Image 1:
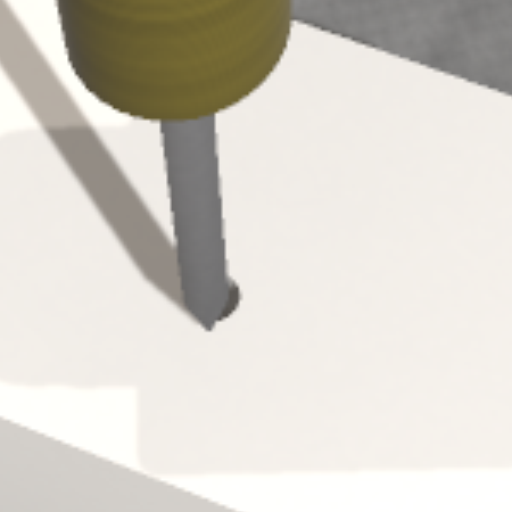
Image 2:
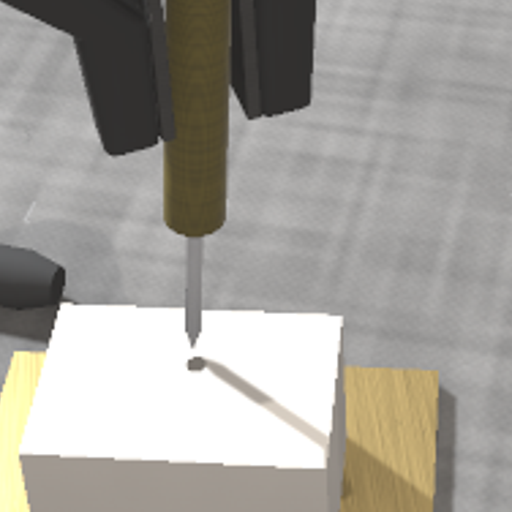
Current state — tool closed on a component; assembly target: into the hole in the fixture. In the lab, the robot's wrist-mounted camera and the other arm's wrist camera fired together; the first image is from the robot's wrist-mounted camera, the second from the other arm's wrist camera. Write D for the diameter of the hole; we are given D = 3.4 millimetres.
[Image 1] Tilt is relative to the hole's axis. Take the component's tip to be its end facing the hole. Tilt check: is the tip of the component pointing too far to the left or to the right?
right
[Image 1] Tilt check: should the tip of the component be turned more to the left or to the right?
left
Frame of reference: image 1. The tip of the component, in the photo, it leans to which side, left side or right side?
right
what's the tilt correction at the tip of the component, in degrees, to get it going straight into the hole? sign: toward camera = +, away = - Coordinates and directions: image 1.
+2°
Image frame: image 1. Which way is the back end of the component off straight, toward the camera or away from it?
Toward the camera, by 2°.
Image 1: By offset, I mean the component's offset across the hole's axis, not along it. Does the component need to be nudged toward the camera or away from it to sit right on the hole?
Away from it
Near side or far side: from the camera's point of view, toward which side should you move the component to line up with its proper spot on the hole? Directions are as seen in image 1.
Far side
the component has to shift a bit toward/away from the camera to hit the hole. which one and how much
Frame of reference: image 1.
away, 2.8 mm
